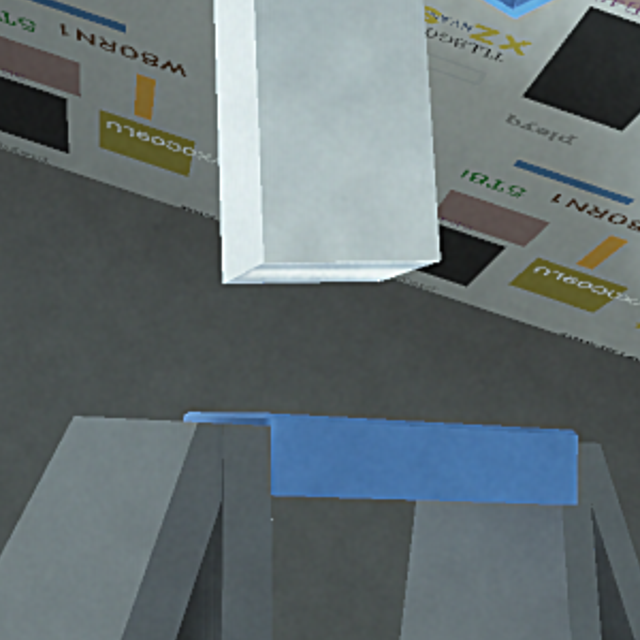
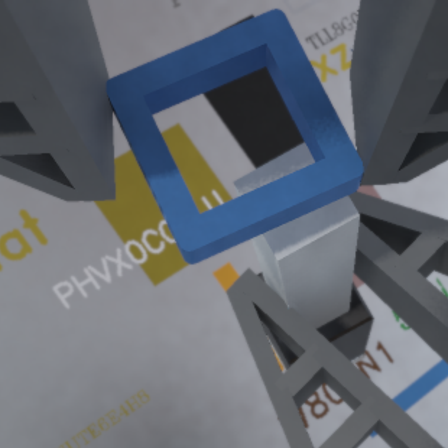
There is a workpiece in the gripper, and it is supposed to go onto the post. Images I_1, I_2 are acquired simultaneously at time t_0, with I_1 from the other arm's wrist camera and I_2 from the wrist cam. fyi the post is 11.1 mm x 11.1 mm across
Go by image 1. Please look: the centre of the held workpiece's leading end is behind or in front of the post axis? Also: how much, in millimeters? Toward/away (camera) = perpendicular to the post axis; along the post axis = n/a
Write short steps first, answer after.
Image 1: leading end at (369, 420), post at (327, 272)
Image 2: leading end at (234, 146), post at (296, 198)
Let g be the gap along the axis, d the offset away from image 1's camera, and s the offset to the right in image 1
s ≈ 2.3 mm
In image 1 it looks 10.0 mm out along the axis: 0.99 g + 0.11 d = 10.0
In image 2 it looks 6.3 mm out along the axis: 0.32 g + 0.72 d - 0.61 s = 6.3
Solving: g = 9.4 mm, d = 6.5 mm
=> behind, 6.5 mm
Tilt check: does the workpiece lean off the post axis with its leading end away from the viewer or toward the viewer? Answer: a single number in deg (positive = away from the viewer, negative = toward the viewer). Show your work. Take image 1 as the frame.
If it were straight, the workpiece would be seen about 90° from end-on
It's seen about 89° from end-on
Its rear end leans 90 - 89 = 1° toward the viewer, so its leading end points away from the viewer
=> +1
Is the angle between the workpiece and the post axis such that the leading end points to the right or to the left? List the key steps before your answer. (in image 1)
Leading end at (369, 420)
10 mm back along its center line: (361, 576)
If it were straight, that would be at (377, 576)
The difference has a component of 15.6 px to the left
At about 15.28 px/mm, that's 15.6 / 15.28 = 1.0 mm
Its rear end leans asin(1.0 / 10) = 6° that way, so its leading end points to the right
=> right
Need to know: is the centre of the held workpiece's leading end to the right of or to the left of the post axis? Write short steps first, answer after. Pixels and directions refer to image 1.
Leading end at (369, 420), post at (327, 272)
Gap along the axis ≈ 9.4 mm
Pushed straight on, it lands at (361, 281)
Its miss has a component of 34.1 px to the right
Scale that way ≈ 15.15 px/mm
Offset = 34.1 / 15.15 = 2.3 mm
=> right
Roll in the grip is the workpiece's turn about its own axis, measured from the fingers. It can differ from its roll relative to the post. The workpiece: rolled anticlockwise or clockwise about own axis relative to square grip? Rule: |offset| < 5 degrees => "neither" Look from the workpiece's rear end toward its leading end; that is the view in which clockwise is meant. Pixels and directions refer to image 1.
anticlockwise
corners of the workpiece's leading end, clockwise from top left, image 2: (108, 103), (279, 30), (362, 189), (187, 268)
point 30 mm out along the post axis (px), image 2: (282, 82)
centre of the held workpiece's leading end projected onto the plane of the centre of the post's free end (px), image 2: (243, 176)
